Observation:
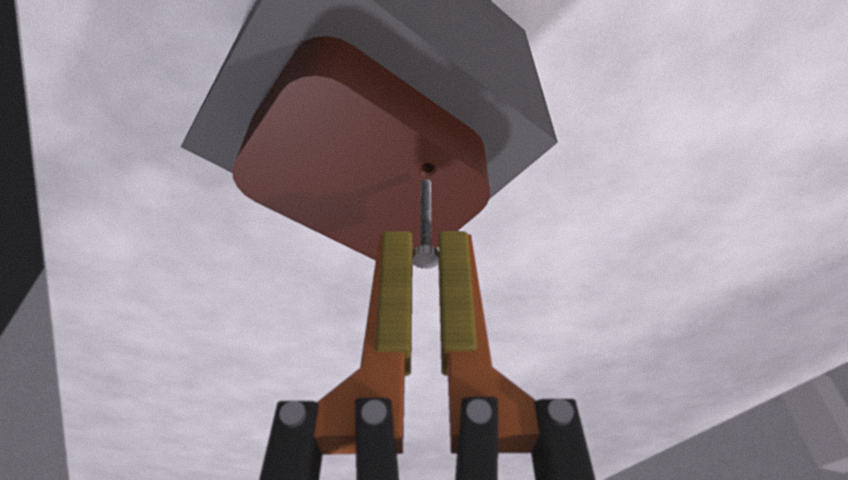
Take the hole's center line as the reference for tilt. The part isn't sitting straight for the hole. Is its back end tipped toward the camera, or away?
Away

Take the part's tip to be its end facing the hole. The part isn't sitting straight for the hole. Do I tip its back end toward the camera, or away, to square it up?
Toward
